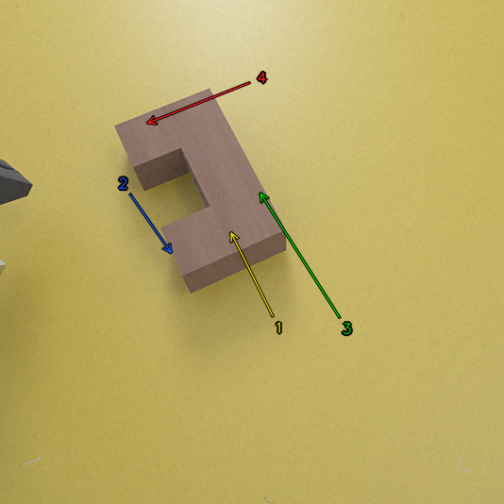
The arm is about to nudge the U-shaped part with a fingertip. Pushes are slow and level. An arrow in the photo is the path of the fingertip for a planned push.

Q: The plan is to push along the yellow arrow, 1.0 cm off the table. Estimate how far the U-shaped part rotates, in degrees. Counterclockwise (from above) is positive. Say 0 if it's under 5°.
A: 0
